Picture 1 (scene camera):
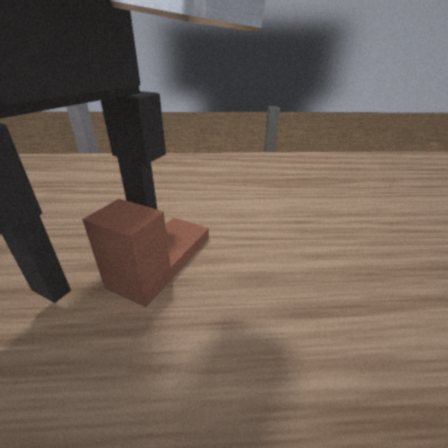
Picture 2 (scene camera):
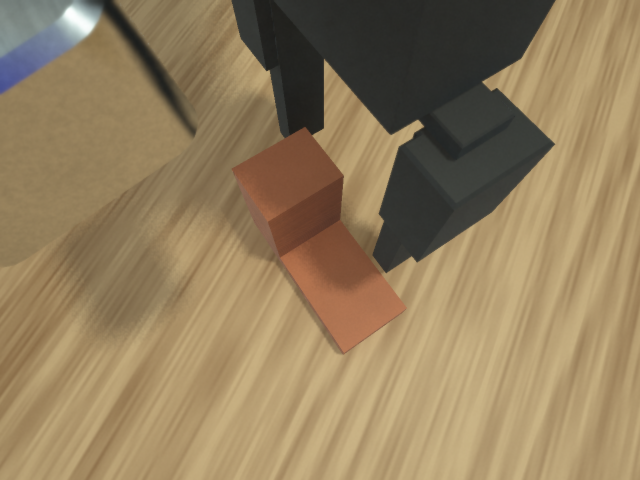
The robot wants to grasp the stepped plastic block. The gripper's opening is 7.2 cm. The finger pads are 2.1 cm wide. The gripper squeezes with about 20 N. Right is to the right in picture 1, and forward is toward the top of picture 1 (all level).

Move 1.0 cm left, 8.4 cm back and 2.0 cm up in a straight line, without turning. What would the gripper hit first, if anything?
The stepped plastic block
